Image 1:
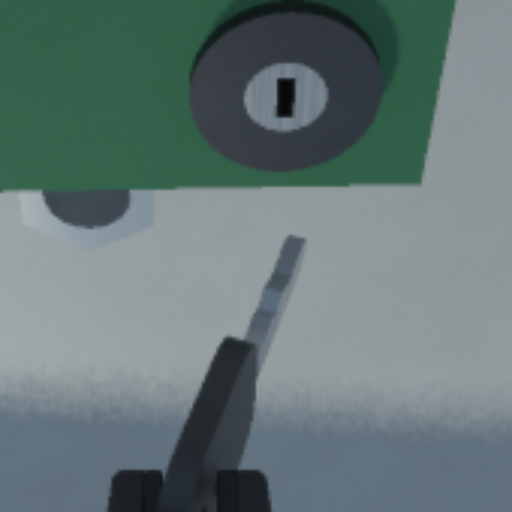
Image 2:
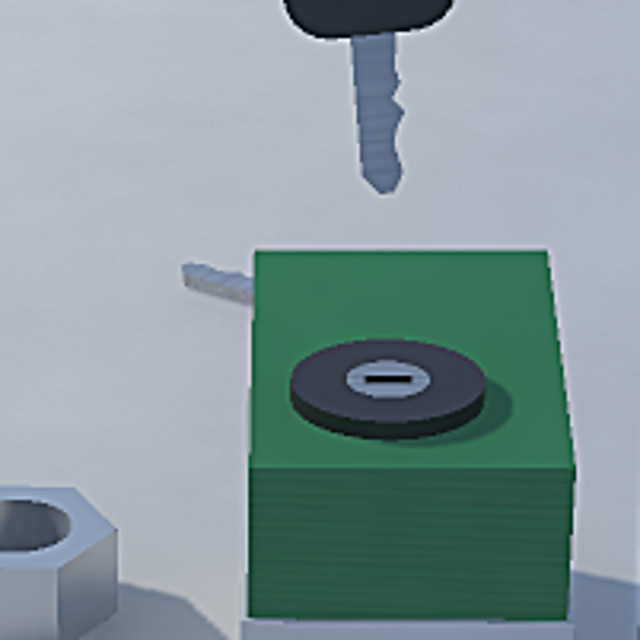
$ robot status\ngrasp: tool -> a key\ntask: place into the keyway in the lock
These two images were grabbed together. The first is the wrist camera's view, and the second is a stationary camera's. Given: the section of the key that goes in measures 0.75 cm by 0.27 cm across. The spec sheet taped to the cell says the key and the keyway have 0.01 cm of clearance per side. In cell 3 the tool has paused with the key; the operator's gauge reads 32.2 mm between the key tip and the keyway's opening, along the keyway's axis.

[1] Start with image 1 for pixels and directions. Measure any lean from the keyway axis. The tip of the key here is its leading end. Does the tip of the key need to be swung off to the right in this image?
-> No.

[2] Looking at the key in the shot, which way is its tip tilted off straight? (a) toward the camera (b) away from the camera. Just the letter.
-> a
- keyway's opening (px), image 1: (285, 97)
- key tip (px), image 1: (297, 241)
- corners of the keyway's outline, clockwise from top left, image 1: (277, 78), (296, 77), (293, 116), (275, 117)
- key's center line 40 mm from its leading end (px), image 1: (204, 471)
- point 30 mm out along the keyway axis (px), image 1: (296, 225)
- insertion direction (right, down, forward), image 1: [0.00, -0.79, 0.61]
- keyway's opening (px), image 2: (387, 379)
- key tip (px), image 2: (387, 193)
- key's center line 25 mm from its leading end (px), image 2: (374, 32)
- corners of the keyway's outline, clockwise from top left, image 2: (363, 375), (411, 375), (412, 383), (364, 383)
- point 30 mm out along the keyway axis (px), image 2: (393, 206)
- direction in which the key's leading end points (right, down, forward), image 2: [0.11, 0.97, 0.21]
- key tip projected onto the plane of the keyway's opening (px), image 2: (381, 379)
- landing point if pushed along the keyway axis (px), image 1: (285, 103)

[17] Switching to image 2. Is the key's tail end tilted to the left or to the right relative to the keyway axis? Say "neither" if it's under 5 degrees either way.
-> left

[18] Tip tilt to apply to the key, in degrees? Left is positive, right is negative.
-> +7°
